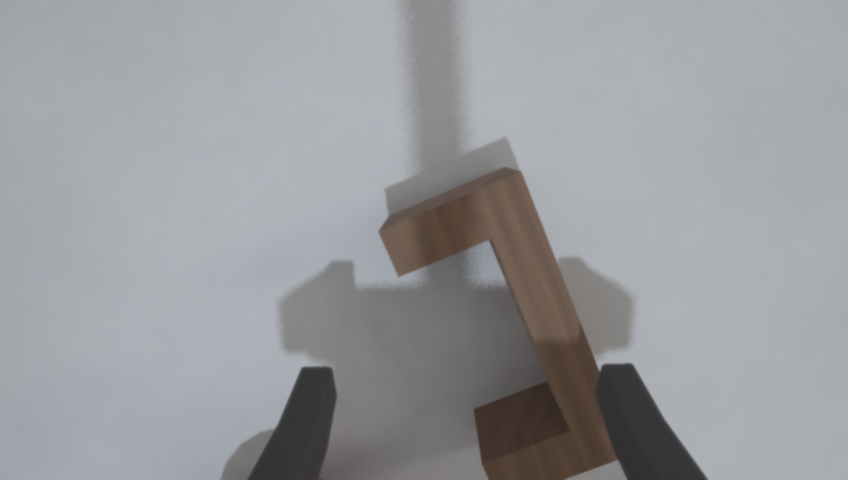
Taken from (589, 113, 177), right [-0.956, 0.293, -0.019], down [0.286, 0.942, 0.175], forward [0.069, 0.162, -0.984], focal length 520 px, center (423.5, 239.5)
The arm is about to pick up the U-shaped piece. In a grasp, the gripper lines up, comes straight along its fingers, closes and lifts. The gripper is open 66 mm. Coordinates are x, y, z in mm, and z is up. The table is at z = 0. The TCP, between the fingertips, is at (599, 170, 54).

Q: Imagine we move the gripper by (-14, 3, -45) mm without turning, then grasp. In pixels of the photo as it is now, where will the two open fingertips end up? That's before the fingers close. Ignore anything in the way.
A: (403, 320) and (600, 317)

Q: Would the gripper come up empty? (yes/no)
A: no

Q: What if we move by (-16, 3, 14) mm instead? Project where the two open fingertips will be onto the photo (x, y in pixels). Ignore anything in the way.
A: (396, 401) and (693, 399)

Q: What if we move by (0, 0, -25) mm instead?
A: (351, 345) and (572, 342)

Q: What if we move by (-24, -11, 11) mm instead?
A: (412, 330) and (708, 326)

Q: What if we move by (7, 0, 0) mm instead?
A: (307, 390) and (569, 387)

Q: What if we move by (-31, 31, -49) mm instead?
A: (473, 376) and (663, 374)

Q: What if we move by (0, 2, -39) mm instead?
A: (359, 335) and (562, 333)

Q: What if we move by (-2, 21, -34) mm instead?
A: (381, 391) and (586, 389)

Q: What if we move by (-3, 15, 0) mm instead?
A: (363, 431) and (622, 429)
